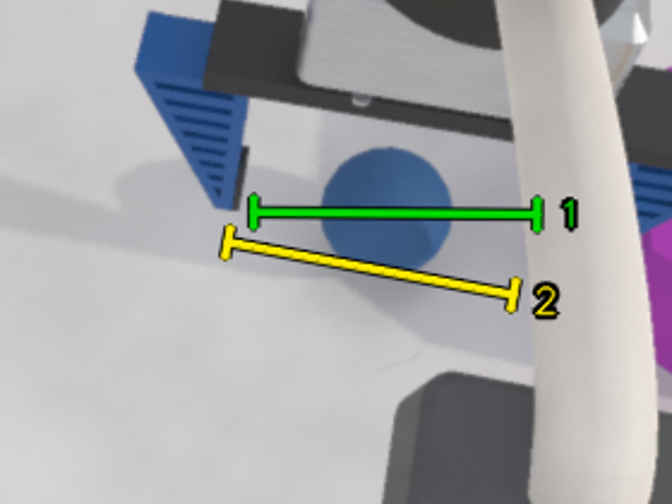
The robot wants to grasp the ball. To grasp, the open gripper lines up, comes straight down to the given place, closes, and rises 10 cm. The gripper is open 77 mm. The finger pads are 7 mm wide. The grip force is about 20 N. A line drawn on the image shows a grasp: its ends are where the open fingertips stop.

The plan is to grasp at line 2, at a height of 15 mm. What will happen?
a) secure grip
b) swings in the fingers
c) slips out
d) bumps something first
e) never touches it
c
